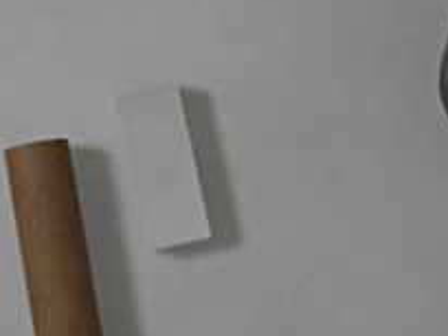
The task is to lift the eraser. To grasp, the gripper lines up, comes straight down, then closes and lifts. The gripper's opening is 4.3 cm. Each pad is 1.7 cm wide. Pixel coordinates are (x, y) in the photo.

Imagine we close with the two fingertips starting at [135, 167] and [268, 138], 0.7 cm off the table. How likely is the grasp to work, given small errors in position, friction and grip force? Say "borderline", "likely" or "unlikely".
borderline
